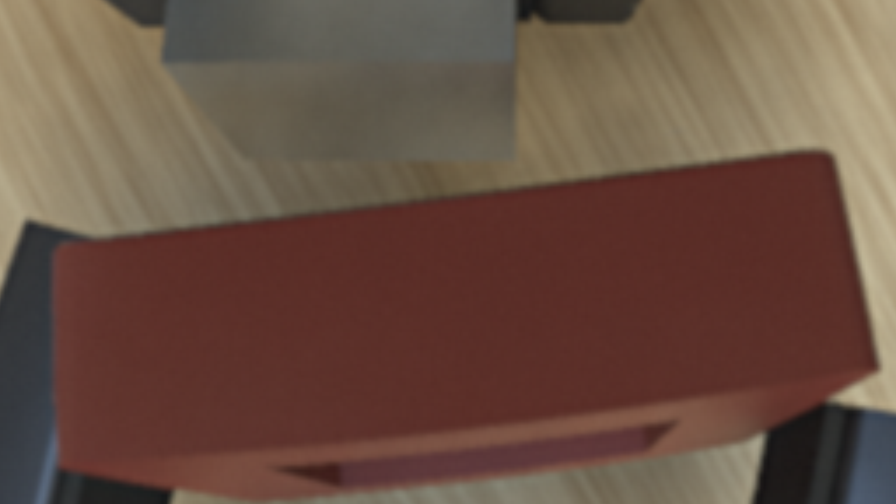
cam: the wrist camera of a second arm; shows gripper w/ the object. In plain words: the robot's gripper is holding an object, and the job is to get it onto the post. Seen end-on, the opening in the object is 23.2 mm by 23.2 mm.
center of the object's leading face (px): (464, 290)
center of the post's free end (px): (358, 117)
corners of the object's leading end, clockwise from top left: (40, 241), (843, 141), (722, 311), (246, 370)
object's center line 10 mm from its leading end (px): (482, 438)
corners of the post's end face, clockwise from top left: (159, 62), (515, 60), (516, 160), (243, 159)
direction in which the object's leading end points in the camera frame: [-0.13, -0.92, 0.37]
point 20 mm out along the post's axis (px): (347, 414)
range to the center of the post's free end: 7.5 cm
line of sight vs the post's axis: 72°
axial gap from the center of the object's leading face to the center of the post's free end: 11.5 mm
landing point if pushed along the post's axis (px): (466, 127)
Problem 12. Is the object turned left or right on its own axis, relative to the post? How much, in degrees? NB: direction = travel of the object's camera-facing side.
left, 1°
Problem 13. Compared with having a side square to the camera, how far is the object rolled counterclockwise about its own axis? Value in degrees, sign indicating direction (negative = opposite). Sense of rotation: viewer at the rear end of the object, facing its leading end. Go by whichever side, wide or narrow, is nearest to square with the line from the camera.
3
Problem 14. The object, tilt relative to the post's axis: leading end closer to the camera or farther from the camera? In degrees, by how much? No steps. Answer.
farther, 5°
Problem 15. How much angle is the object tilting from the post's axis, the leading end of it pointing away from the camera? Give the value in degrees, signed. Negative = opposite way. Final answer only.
5
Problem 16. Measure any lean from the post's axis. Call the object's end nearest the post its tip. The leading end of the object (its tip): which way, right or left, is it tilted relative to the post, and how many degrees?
Left, 7°
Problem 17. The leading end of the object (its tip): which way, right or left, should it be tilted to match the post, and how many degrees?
Right, 7°
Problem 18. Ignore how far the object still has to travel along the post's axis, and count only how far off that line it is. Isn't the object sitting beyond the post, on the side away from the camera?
Yes
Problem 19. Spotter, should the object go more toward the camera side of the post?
Yes
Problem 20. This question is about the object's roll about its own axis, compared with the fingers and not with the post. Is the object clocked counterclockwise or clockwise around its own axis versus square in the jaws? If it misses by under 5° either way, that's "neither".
neither
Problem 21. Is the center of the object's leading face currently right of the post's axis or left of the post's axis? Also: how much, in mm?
right, 7.5 mm
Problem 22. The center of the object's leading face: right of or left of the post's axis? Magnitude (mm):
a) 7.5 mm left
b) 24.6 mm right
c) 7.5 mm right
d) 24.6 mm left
c
